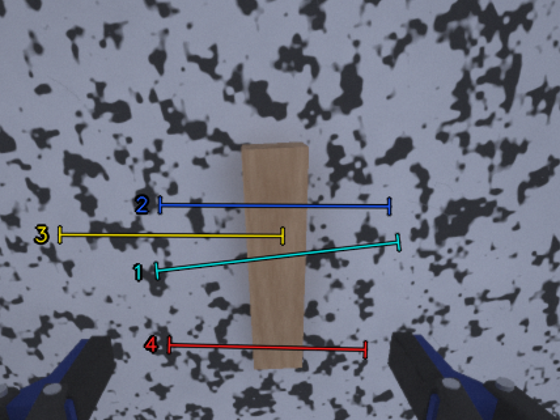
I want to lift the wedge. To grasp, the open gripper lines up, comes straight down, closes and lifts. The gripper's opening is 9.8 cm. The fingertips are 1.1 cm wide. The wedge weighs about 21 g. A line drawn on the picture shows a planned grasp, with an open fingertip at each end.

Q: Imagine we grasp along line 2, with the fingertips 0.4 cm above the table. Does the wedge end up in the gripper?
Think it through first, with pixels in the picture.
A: Open fingertips: (160, 205) and (389, 206)
Way in: clear.
The fingers overlap it by 1.5 cm from their tips.
Width at the pads: 2.4 cm
Once gripped, the pads press on it head-on.
Weight: about 21 g
Center of mass: (275, 243), 1.6 cm horizontally from the middle of where it's gripped
The pads can hold that.
Answer: Yes.
